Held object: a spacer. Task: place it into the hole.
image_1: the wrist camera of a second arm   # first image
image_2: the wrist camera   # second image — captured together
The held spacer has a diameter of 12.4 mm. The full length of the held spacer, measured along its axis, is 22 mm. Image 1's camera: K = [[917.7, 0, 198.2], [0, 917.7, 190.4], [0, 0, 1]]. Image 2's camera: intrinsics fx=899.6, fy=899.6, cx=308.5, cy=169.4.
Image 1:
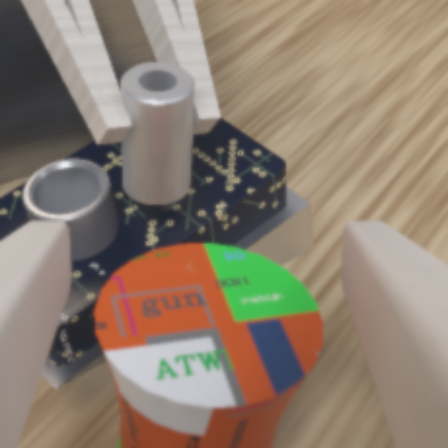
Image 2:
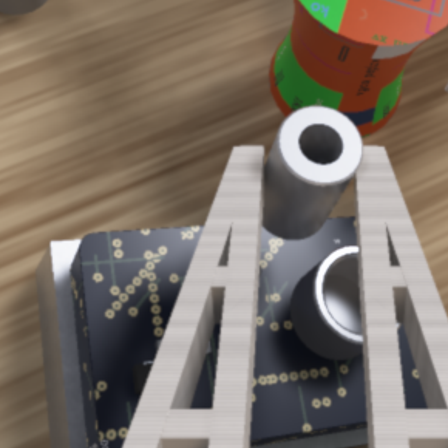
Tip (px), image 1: (156, 182)
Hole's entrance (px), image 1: (65, 187)
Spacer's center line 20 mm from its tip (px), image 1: (157, 92)
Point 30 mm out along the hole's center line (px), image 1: (30, 60)
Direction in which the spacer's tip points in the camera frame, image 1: [-0.04, 0.76, 0.65]
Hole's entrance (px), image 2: (361, 293)
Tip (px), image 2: (290, 204)
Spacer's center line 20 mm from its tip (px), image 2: (317, 150)
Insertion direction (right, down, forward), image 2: [-0.36, 0.40, 0.85]
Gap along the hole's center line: 3.6 mm
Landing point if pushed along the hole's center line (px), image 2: (283, 212)
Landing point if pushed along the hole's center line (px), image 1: (159, 196)
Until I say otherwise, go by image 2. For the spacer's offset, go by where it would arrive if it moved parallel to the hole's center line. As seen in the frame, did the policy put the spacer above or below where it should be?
Above
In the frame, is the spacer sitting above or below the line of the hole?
Above
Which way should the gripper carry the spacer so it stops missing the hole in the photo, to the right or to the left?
It should carry it to the right.
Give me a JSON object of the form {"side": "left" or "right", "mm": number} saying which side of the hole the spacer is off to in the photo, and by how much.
{"side": "left", "mm": 13.8}
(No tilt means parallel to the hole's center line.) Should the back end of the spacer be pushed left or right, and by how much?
Right, 8.8°
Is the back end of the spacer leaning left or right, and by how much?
Left, 8.8°
